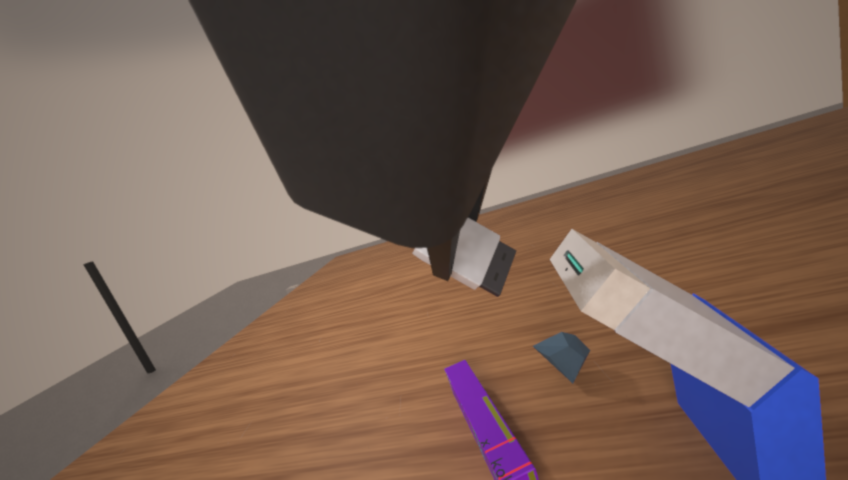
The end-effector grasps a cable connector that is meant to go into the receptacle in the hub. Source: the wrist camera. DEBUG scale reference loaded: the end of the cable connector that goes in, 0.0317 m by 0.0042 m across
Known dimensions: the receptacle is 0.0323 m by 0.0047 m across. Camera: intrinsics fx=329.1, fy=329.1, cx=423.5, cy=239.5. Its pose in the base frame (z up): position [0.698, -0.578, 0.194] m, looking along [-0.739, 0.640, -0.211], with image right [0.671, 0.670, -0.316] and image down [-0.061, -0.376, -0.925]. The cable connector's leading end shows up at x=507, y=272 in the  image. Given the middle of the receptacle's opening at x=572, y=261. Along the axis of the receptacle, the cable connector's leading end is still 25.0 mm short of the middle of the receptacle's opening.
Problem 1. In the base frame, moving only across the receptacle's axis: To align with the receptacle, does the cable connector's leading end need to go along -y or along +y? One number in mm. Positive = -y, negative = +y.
-9.2
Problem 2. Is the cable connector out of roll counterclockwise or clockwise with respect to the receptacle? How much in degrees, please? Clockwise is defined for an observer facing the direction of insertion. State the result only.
clockwise, 40 degrees
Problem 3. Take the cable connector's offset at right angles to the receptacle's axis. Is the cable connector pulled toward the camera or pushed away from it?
pushed
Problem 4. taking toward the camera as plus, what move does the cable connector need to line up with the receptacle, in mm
+5.8 mm
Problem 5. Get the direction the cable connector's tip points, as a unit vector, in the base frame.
[0.56, 0.39, -0.73]
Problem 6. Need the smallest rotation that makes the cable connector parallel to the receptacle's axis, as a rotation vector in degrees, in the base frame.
[0, 0, 0]
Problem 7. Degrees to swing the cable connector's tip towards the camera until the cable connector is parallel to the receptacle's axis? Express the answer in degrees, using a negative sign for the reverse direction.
0
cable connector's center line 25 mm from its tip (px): x=468, y=250
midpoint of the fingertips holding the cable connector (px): x=456, y=247
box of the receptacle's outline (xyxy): [563, 249, 583, 275]
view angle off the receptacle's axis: 68 degrees
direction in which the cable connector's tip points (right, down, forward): [0.87, 0.49, -0.01]
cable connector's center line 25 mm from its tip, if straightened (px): x=468, y=250
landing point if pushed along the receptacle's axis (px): x=546, y=295
